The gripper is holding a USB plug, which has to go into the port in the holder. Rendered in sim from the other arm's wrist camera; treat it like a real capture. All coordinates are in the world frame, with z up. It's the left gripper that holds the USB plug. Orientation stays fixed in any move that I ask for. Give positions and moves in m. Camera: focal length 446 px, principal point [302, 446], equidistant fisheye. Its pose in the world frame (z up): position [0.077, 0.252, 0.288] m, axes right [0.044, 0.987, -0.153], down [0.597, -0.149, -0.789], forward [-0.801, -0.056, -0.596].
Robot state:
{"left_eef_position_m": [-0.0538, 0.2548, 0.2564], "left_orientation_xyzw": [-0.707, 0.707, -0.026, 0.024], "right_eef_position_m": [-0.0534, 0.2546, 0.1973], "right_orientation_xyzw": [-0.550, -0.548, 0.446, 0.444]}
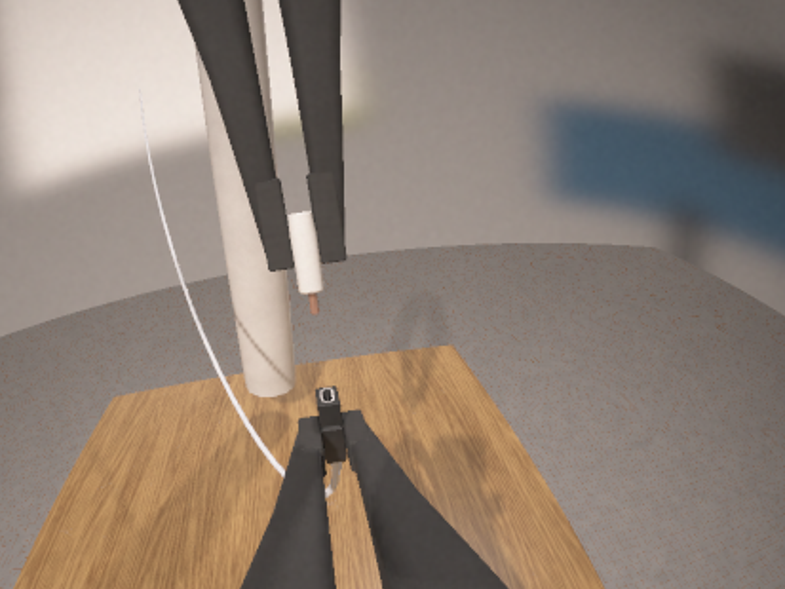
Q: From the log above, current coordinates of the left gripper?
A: [-0.0538, 0.2548, 0.2564]
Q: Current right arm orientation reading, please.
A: [-0.550, -0.548, 0.446, 0.444]
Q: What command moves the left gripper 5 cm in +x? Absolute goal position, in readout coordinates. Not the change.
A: [-0.0038, 0.2548, 0.2564]
